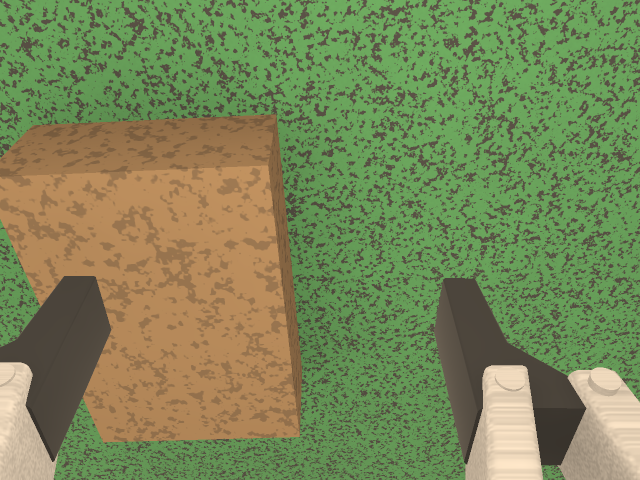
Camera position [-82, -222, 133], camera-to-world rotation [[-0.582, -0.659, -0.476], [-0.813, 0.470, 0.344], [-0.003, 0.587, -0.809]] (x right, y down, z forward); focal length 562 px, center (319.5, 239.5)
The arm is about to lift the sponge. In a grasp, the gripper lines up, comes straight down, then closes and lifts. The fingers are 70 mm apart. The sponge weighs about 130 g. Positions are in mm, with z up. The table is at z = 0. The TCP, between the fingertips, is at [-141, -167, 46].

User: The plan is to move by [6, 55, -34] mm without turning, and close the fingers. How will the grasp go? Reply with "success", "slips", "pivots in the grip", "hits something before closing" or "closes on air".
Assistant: hits something before closing

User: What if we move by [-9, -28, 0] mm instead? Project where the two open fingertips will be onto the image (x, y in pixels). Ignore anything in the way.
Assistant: [234, 271] and [584, 274]

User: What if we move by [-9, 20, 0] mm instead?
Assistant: [75, 365] and [380, 367]

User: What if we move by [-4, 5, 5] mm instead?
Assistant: [97, 341] and [432, 343]

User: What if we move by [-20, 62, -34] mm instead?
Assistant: [51, 356] and [275, 357]

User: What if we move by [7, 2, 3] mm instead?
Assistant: [63, 298] and [412, 300]

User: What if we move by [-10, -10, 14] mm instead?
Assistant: [158, 362] and [524, 365]
